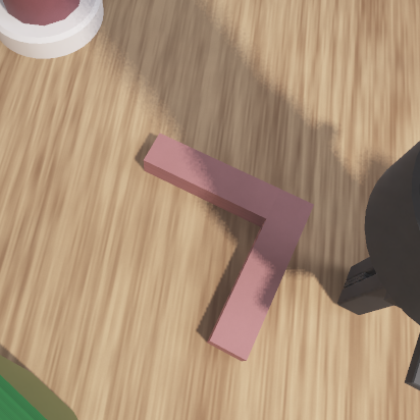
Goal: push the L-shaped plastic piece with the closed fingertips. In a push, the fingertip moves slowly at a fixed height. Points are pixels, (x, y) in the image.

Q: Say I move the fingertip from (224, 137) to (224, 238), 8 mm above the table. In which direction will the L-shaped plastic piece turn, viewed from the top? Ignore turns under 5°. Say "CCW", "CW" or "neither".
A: CCW
